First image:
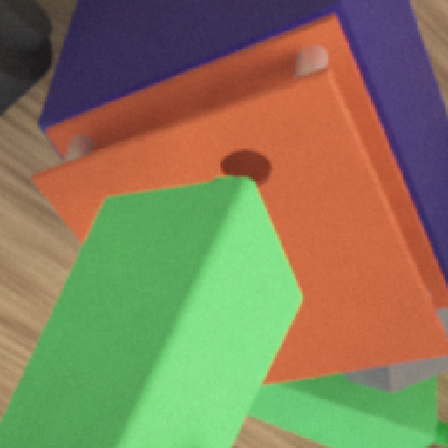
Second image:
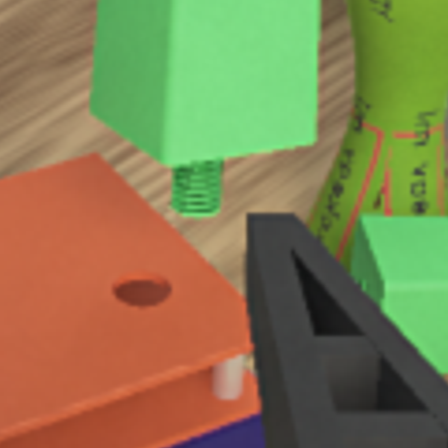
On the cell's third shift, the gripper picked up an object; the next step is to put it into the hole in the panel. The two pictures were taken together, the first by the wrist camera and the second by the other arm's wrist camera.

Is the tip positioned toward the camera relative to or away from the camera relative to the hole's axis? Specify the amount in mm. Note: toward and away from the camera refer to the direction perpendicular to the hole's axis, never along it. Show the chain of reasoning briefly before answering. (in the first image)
The first image: tip at (228, 193), hole at (245, 170)
The second image: tip at (195, 208), hole at (141, 288)
Let g be the gap along the axis, d the offset away from the first image's camera, and s the offset to the right in the first image
s ≈ -2.1 mm
In the first image it looks 3.9 mm out along the axis: 0.68 g + 0.74 d + 0.01 s = 3.9
In the second image it looks 7.7 mm across the axis (right is positive): -1.0 d + 0.03 s = 7.7
Solving: g = 14.2 mm, d = -7.8 mm
Final answer: toward, 7.8 mm
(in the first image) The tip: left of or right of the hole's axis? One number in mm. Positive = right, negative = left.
-2.1
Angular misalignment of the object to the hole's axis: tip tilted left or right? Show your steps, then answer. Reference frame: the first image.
Tip at (228, 193)
30 mm back along its center line: (164, 328)
If it were straight, that would be at (204, 338)
The difference has a component of 41.3 px left
At about 6.8 px/mm, that's 41.3 / 6.8 = 6.1 mm
Its back end leans asin(6.1 / 30) = 12° that way, so its tip points right
Final answer: right
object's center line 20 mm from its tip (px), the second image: (202, 83)
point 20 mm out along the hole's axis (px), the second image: (146, 183)
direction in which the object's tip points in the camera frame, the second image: [-0.03, 0.90, 0.43]
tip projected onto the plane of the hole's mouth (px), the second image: (190, 282)
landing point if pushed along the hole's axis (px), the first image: (238, 134)
